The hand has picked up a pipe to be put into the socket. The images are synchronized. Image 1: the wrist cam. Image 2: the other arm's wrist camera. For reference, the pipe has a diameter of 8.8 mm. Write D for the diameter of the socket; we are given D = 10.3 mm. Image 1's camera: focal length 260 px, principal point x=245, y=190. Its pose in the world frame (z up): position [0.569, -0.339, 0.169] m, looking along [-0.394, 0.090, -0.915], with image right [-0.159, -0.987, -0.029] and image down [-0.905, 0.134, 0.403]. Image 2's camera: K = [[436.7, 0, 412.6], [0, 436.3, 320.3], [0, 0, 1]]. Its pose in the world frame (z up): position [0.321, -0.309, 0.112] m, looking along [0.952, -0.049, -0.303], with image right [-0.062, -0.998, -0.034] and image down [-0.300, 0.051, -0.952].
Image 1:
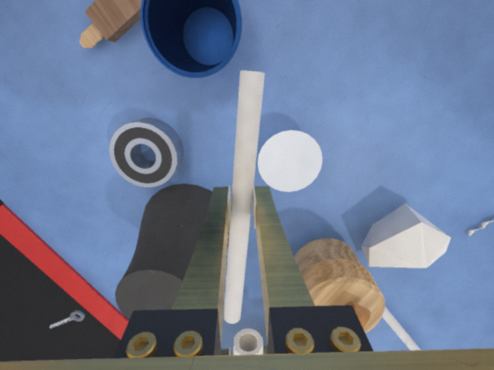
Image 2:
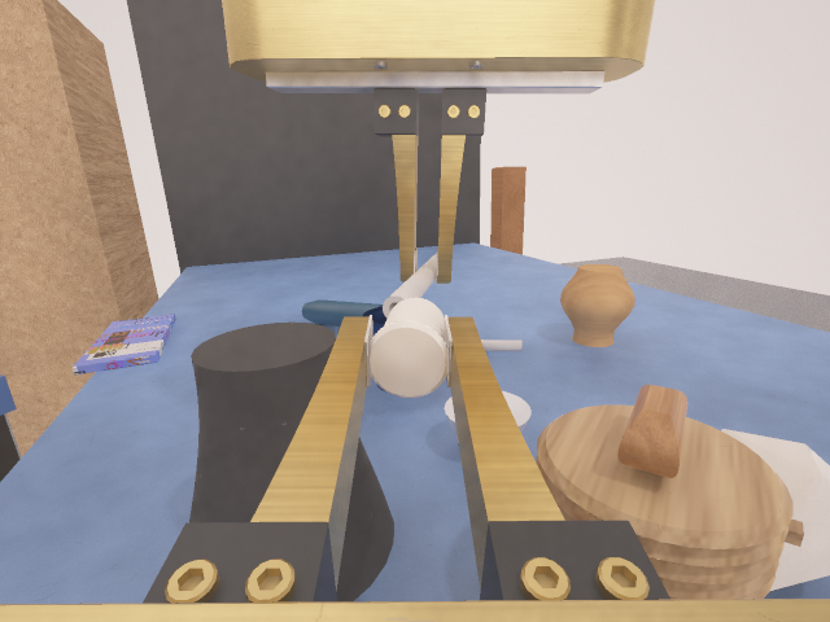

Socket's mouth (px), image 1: x=248, y=341
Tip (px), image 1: x=232, y=316
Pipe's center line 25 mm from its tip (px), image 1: x=235, y=277
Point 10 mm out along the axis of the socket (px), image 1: x=248, y=329
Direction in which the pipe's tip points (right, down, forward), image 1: [-0.08, 0.93, 0.37]
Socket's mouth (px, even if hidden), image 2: x=416, y=324
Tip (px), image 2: x=395, y=309
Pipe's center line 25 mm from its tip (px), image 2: x=410, y=293
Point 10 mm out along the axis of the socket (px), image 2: x=418, y=313
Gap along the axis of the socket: 18.2 mm
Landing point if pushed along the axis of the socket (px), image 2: x=387, y=328
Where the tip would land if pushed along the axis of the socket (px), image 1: x=233, y=339

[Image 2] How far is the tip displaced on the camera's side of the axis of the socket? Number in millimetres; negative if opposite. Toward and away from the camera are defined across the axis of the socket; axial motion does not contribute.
-3.8

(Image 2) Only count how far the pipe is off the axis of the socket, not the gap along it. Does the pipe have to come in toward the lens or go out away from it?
in

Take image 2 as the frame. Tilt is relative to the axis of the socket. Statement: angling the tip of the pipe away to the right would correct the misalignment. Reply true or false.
true

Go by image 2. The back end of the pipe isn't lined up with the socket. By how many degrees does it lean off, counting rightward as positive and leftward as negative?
+6°

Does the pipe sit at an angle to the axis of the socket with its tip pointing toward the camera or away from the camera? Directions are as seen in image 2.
Toward

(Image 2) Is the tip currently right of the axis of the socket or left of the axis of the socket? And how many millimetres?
7.4 mm left

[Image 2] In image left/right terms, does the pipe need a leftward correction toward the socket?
No

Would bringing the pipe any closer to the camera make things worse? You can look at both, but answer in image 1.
No

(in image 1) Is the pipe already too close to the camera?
No
